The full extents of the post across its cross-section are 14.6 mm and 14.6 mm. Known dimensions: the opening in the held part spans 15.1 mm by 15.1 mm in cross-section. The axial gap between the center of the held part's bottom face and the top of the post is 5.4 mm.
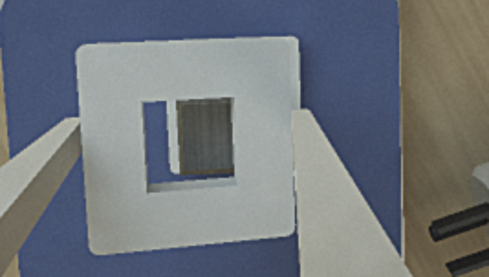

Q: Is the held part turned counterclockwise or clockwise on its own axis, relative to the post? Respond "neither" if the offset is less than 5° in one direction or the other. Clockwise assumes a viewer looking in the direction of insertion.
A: neither

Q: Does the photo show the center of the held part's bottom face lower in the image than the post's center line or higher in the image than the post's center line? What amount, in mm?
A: 0.8 mm higher

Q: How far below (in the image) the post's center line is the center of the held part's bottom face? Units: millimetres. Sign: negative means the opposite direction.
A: -0.8

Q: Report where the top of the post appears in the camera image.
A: (215, 136)

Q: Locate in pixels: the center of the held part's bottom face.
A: (189, 138)

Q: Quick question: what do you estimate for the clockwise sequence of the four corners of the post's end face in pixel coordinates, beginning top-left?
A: (181, 105), (247, 102), (250, 168), (184, 170)

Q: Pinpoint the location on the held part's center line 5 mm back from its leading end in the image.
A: (190, 143)

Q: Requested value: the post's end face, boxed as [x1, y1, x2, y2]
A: [181, 102, 250, 170]

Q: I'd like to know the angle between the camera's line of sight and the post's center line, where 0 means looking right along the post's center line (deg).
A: 13

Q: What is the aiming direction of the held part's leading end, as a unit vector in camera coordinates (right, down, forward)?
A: [-0.19, -0.09, 0.98]

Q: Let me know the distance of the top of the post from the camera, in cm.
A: 10.8 cm

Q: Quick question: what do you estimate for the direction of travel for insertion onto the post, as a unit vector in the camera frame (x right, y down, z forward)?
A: [0.00, -0.10, 1.00]

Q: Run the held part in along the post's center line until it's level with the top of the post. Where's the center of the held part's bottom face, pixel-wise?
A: (194, 132)
